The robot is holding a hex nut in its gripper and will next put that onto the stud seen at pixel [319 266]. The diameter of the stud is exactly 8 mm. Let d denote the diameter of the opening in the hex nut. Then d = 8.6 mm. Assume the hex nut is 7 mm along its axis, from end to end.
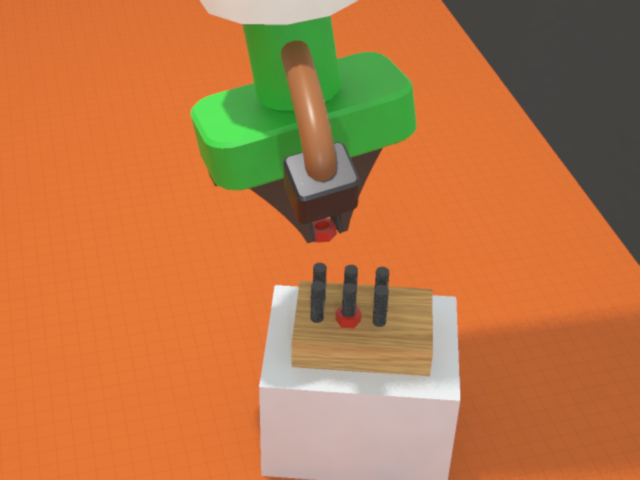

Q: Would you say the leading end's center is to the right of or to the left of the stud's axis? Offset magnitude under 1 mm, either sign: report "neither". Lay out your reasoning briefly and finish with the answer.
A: Leading end at (323, 235), stud at (319, 266)
Gap along the axis ≈ 27.4 mm
Pushed straight on, it lands at (322, 273)
Its miss has a component of 3.0 px to the right
Scale that way ≈ 1.77 px/mm
Offset = 3.0 / 1.77 = 1.7 mm
Answer: Right
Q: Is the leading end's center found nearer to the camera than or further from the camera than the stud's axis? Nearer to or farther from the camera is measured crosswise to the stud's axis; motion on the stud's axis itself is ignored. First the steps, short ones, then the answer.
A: Leading end at (323, 235), stud at (319, 266)
Gap along the axis ≈ 27.4 mm
Pushed straight on, it lands at (322, 273)
Its miss has a component of 6.4 px nearer to the camera
Scale that way ≈ 1.18 px/mm
Offset = 6.4 / 1.18 = 5.4 mm
Answer: Nearer
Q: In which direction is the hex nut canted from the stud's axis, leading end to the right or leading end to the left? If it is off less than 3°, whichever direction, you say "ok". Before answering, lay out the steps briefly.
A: Leading end at (323, 235)
10 mm back along its center line: (321, 220)
If it were straight, that would be at (324, 221)
The difference has a component of 3.1 px to the left
At about 1.85 px/mm, that's 3.1 / 1.85 = 1.7 mm
Its top leans asin(1.7 / 10) = 10° that way, so its leading end points to the right
Answer: Right
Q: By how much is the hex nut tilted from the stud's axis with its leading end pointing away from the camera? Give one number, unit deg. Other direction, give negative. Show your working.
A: Leading end at (323, 235)
10 mm back along its center line: (321, 220)
If it were straight, that would be at (324, 221)
The difference has a component of 0.8 px further from the camera
At about 1.17 px/mm, that's 0.8 / 1.17 = 0.7 mm
Its top leans asin(0.7 / 10) = 4° that way, so its leading end points nearer to the camera
Answer: -4
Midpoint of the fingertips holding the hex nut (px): (323, 231)
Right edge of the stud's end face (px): (326, 266)
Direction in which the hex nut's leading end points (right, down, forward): [0.14, 0.80, 0.58]
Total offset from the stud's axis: 5.7 mm
